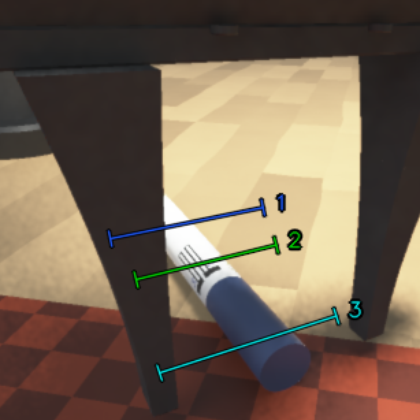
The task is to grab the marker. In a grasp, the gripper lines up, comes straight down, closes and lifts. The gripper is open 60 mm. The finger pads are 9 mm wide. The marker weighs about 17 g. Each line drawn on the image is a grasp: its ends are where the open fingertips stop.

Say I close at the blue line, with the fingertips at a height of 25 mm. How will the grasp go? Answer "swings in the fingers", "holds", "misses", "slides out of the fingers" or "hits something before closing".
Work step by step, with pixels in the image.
Open fingertips: (110, 238) and (263, 207)
Way in: clear.
Between the pads: nothing. They close 9 mm short of it.
Answer: misses
